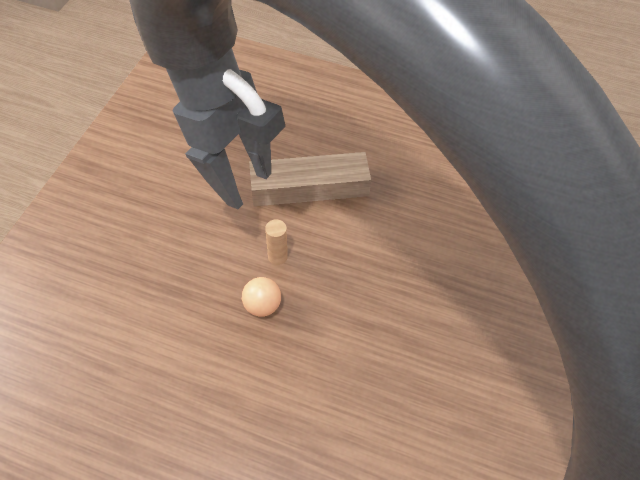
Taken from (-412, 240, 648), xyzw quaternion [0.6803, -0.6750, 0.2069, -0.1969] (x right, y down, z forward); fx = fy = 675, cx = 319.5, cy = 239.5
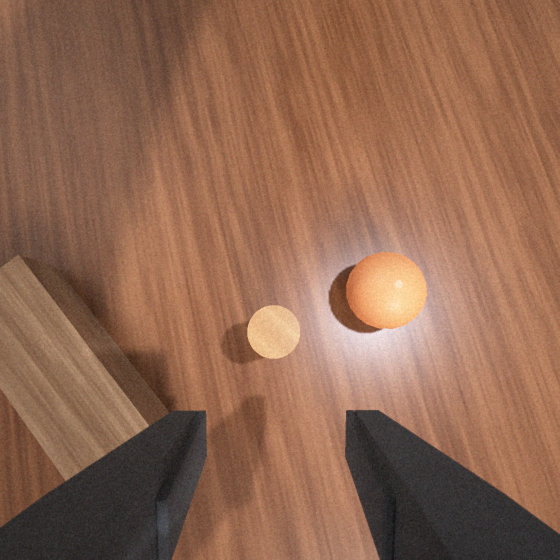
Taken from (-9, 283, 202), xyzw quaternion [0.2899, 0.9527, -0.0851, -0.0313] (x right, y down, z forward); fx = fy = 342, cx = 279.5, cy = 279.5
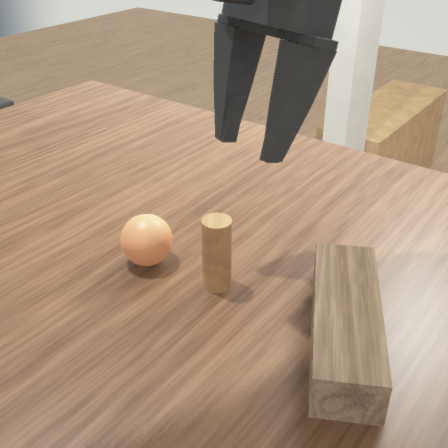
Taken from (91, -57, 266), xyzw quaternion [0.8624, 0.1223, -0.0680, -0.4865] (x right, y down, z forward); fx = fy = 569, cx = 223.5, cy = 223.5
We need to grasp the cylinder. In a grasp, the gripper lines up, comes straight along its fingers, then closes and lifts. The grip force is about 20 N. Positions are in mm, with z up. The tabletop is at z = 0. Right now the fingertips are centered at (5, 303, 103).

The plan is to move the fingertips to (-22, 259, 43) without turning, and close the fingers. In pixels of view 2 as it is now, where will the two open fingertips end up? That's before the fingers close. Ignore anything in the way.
(231, 284) and (311, 284)

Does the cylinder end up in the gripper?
No.

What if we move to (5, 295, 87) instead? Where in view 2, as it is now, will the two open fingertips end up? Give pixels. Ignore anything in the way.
(202, 398) and (320, 398)

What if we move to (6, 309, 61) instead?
(233, 420) and (330, 420)

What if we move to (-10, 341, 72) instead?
(318, 482) and (426, 482)

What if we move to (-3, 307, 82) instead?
(244, 414) and (358, 414)

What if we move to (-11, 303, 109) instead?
(252, 404) and (397, 404)

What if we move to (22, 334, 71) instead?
(228, 517) and (337, 517)

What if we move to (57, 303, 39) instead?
(134, 466) and (221, 465)

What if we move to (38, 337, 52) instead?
(205, 526) and (301, 526)
